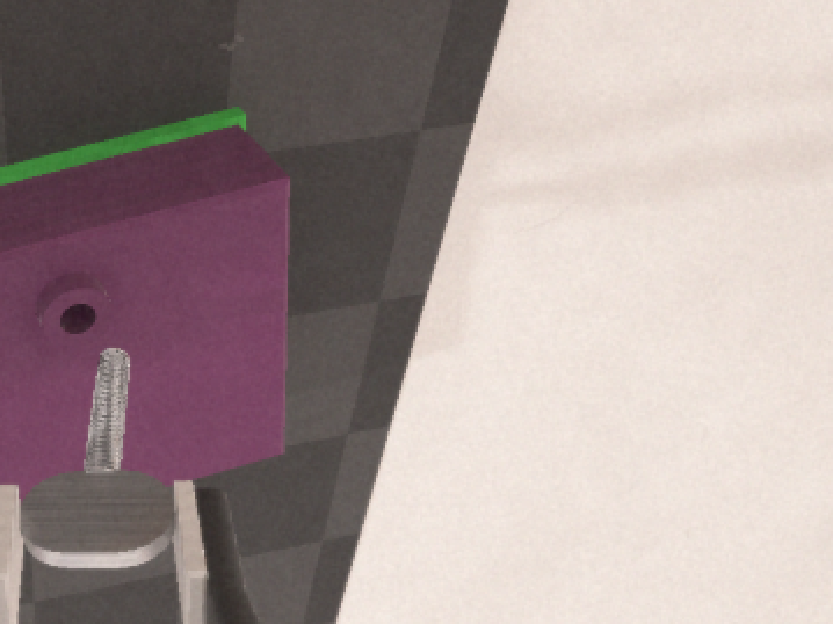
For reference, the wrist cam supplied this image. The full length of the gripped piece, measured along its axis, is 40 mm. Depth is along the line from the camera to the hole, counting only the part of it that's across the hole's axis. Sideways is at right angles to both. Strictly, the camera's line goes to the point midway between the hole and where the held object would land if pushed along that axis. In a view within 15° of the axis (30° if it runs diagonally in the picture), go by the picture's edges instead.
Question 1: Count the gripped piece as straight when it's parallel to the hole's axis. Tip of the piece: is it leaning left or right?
Right.

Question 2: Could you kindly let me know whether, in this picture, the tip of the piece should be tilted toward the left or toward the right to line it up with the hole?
The tip should be tilted toward the left.

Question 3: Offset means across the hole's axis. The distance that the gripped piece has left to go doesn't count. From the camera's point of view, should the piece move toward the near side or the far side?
Toward the near side.

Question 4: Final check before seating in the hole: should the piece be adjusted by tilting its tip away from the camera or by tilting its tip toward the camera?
It should be adjusted by tilting its tip 8° toward the camera.

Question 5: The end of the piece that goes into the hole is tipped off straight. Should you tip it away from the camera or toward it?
toward

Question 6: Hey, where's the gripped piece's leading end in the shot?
(114, 359)

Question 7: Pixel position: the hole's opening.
(78, 319)

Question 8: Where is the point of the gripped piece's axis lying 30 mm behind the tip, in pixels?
(98, 500)

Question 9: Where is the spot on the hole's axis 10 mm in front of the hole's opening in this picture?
(95, 357)

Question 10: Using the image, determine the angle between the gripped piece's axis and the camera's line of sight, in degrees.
38°

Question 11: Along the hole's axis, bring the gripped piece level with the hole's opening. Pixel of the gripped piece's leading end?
(105, 340)

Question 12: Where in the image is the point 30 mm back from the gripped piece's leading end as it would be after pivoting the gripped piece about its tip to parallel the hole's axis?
(180, 499)

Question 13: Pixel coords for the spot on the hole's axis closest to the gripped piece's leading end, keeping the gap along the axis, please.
(86, 337)
